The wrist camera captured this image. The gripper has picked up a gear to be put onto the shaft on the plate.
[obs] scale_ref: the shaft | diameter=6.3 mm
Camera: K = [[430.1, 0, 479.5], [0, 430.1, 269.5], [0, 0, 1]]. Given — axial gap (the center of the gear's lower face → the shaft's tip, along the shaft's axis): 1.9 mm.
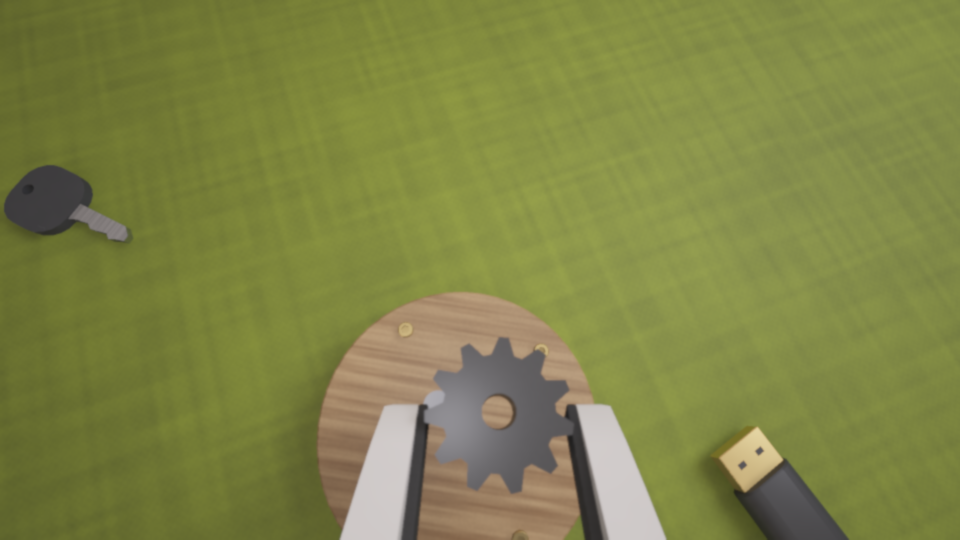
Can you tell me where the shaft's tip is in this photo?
(437, 405)
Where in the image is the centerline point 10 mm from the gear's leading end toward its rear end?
(498, 411)
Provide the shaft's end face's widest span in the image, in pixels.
30 px
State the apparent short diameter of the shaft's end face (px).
28 px
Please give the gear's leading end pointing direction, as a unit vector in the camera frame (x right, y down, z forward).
[0.00, 0.33, 0.95]
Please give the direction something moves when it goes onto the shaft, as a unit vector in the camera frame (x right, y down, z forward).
[-0.04, 0.29, 0.96]
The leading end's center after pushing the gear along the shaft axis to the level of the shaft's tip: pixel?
(496, 412)
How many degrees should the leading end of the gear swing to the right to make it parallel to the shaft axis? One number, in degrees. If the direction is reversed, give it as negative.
-2
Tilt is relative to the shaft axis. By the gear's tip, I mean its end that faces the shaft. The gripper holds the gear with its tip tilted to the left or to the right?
The tip is tilted to the right.
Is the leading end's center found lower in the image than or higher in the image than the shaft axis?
lower
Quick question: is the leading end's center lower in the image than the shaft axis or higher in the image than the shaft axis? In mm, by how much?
lower, 1.4 mm
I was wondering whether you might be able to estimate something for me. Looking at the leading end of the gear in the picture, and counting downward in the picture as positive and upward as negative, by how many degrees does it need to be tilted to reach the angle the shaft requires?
-2°
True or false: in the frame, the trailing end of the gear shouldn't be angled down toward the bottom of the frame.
False
